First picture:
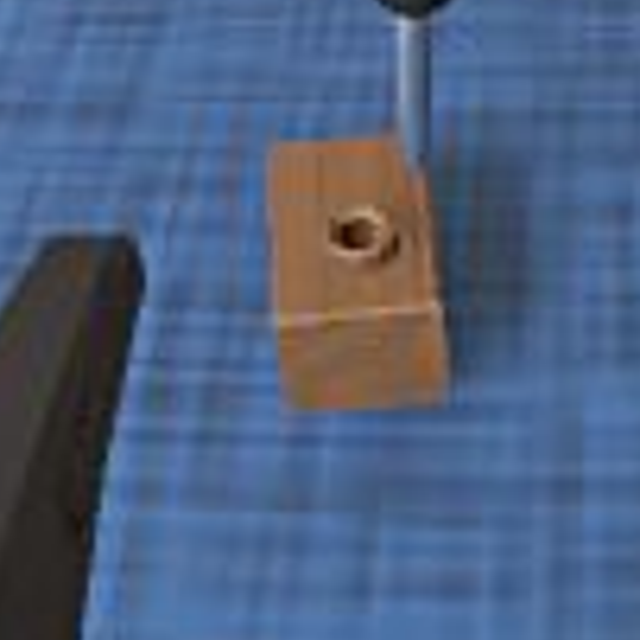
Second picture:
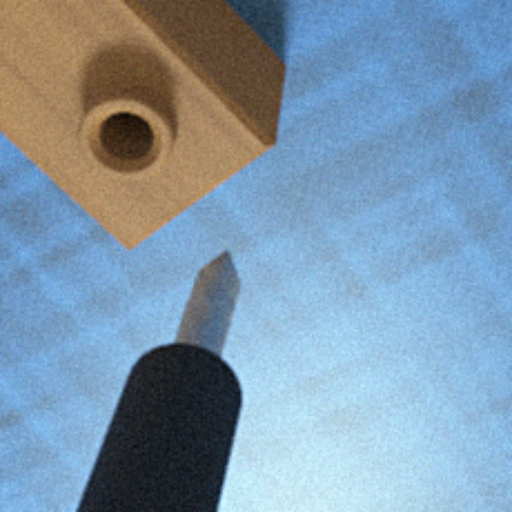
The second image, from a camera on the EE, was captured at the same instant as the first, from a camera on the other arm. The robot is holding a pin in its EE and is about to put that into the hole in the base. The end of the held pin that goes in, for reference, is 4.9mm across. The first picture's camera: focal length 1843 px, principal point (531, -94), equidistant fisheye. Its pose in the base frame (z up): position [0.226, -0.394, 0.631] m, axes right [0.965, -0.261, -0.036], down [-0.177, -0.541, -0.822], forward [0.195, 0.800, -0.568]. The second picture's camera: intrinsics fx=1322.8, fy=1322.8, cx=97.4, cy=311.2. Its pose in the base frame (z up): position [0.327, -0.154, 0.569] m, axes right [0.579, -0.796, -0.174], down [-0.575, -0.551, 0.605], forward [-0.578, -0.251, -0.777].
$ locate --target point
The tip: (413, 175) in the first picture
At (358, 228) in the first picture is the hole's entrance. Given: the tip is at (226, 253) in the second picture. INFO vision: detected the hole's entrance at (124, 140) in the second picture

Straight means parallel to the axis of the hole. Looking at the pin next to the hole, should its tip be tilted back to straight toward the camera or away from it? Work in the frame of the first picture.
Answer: Its tip should be tilted back away from the camera.
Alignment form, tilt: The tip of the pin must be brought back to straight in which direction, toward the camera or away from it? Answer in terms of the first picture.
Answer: The tip must be brought back 8° away from the camera.
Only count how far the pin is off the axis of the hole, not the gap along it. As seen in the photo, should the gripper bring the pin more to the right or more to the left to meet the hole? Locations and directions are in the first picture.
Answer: It should bring it more to the left.
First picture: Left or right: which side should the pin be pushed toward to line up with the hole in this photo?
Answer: left
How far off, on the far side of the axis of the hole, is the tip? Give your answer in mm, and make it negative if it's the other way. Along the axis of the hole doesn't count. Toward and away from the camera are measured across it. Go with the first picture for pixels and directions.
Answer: -11.4
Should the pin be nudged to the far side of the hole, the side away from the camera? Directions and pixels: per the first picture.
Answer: Yes
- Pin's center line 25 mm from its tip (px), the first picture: (413, 25)
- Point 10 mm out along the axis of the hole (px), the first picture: (352, 181)
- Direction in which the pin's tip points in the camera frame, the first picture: [-0.03, 0.90, 0.44]
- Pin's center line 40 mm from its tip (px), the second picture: (164, 456)
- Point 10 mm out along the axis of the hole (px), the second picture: (111, 183)
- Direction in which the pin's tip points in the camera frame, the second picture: [0.21, -0.47, 0.86]
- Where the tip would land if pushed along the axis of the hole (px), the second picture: (243, 158)
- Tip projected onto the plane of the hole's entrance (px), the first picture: (424, 273)
